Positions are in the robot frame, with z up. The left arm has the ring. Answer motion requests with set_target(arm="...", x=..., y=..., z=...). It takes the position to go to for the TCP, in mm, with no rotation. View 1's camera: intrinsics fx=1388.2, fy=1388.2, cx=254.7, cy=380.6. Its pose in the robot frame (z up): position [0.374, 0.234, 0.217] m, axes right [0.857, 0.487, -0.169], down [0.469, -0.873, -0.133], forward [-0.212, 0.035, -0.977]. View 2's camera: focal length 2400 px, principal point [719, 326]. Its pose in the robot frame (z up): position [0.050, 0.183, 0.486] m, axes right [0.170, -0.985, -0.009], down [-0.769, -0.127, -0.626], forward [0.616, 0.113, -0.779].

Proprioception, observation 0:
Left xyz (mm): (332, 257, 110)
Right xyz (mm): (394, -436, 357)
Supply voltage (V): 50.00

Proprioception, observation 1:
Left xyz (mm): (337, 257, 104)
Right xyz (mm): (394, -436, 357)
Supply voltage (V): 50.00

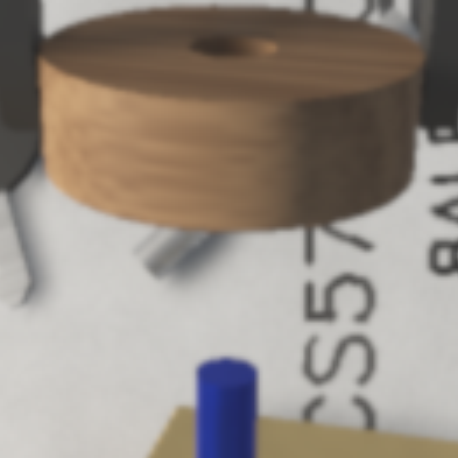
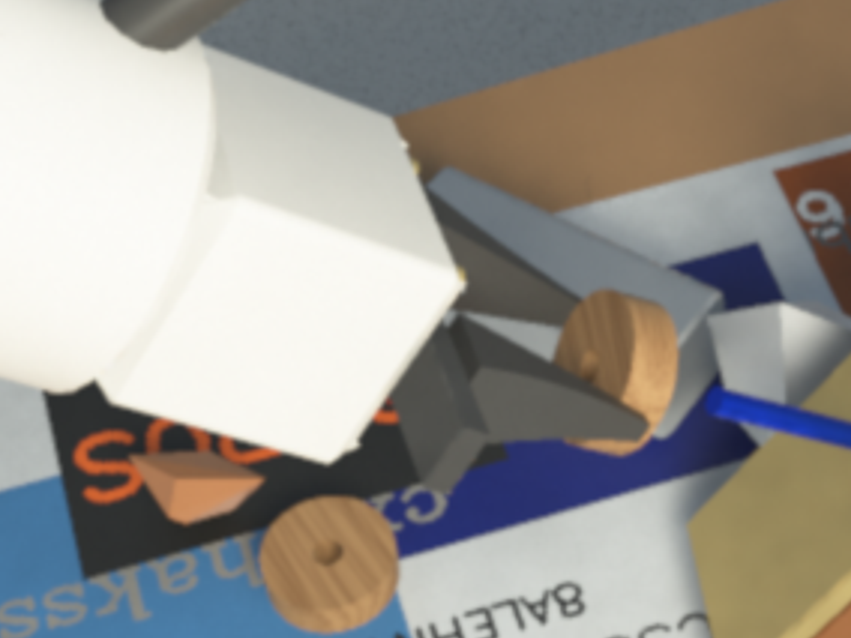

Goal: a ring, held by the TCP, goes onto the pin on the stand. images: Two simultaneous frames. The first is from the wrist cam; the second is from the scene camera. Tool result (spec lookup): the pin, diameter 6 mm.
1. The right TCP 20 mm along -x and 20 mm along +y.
set_target(arm="right", x=374, y=-416, z=357)

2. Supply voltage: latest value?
50.00 V
